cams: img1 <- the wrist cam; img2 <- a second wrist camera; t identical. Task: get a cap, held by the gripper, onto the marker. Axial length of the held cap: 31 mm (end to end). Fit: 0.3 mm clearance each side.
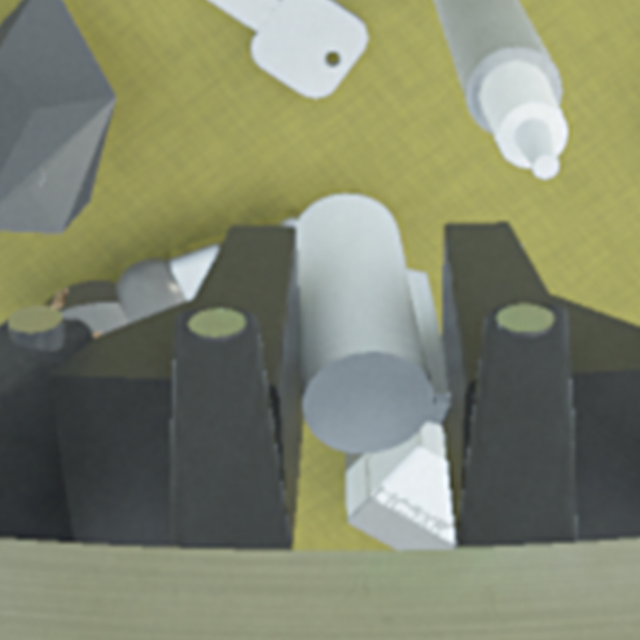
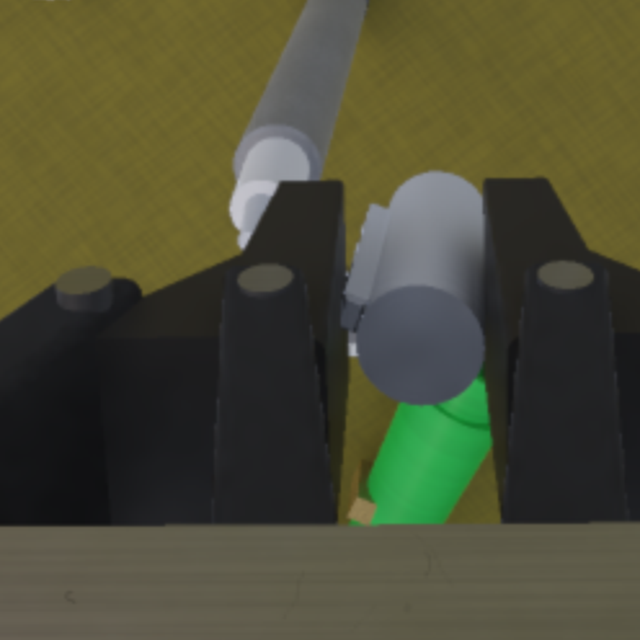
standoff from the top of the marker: 5.7 mm
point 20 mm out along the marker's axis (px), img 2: [220, 322]
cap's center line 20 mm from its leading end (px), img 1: [358, 337]
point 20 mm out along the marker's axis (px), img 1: [578, 243]
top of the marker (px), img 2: [249, 242]
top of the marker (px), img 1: [545, 166]
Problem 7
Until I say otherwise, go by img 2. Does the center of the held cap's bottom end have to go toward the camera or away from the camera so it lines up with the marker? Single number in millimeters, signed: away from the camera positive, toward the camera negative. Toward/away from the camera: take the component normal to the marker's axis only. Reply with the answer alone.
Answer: 10.8
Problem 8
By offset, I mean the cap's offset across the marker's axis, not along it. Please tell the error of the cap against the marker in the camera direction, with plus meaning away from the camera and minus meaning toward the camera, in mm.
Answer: -10.8 mm
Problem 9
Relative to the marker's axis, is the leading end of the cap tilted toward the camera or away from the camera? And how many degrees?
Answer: 2 degrees away
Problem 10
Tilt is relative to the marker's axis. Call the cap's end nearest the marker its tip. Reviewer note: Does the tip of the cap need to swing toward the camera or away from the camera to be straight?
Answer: The tip needs to swing 2° toward the camera.
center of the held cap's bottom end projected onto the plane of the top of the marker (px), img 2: [438, 200]
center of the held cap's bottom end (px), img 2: [438, 219]
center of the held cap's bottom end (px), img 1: [345, 240]
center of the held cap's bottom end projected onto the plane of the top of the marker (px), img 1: [344, 218]
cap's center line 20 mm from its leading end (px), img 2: [427, 292]
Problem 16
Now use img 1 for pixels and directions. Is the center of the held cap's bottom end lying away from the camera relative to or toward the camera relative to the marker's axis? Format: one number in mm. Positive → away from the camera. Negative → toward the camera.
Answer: 0.6
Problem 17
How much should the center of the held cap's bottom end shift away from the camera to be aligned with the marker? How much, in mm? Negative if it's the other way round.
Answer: -0.6
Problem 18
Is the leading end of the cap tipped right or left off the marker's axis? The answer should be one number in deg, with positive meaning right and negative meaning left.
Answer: -2
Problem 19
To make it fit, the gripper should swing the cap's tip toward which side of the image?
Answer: Right
